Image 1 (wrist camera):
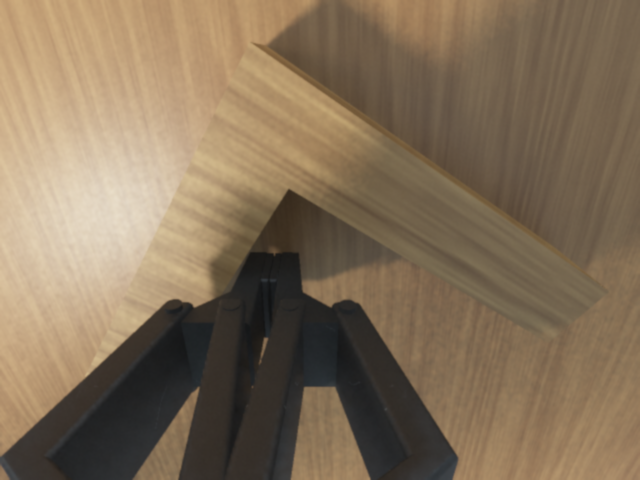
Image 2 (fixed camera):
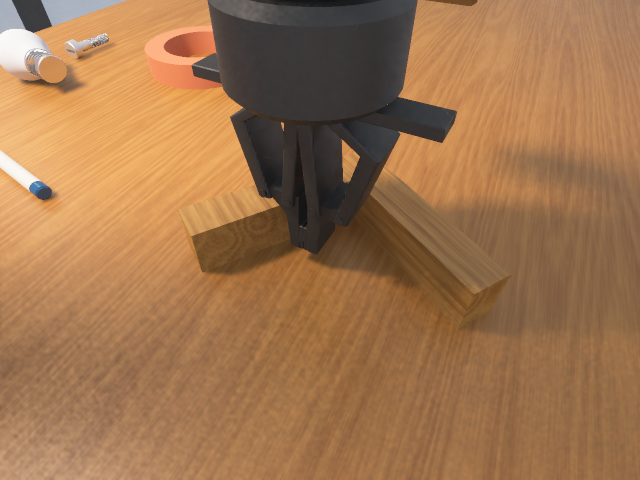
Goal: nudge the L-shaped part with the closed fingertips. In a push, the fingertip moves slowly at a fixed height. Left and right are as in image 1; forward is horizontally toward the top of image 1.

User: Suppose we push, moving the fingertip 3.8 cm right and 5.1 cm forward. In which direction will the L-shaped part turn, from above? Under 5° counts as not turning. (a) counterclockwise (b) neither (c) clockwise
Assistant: b

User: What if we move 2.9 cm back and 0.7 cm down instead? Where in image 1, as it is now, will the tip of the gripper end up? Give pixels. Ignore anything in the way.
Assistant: (281, 329)

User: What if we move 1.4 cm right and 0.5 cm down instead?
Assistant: (315, 272)
